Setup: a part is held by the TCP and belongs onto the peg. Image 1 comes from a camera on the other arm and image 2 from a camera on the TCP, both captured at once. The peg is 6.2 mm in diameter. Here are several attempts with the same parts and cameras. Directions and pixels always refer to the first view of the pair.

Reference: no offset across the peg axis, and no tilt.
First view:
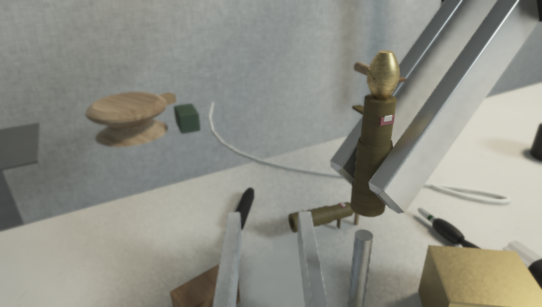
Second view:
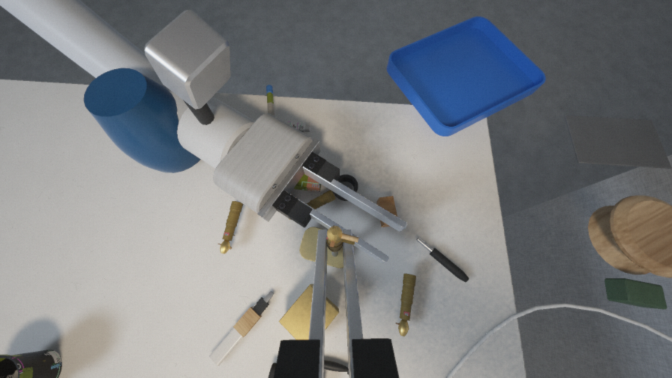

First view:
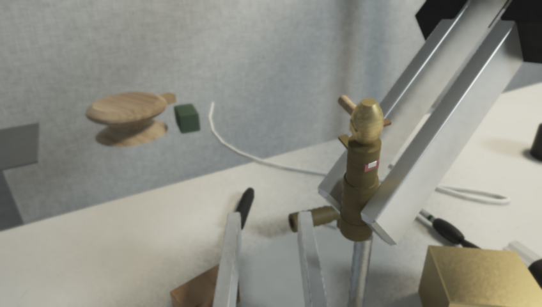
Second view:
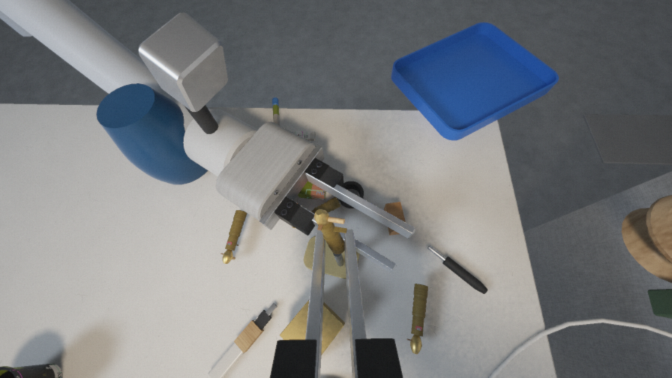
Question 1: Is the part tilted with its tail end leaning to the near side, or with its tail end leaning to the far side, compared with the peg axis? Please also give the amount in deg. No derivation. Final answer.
14.2° to the near side

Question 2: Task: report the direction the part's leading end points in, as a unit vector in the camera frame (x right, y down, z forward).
[0.09, 0.76, 0.65]

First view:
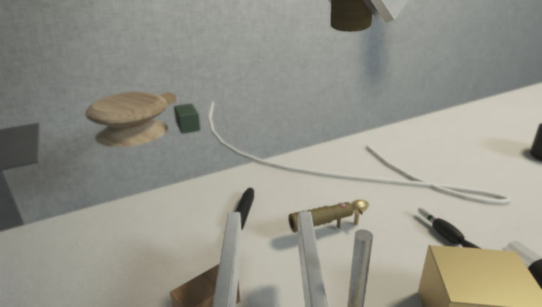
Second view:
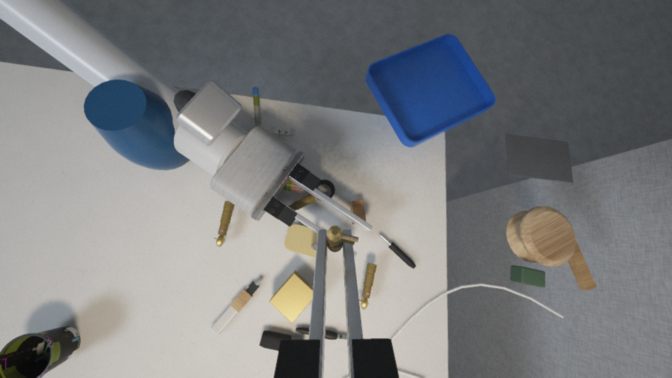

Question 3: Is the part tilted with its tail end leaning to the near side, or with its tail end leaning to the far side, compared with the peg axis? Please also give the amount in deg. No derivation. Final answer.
10.6° to the near side

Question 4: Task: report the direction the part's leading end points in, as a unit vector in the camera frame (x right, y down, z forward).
[0.07, 0.79, 0.60]
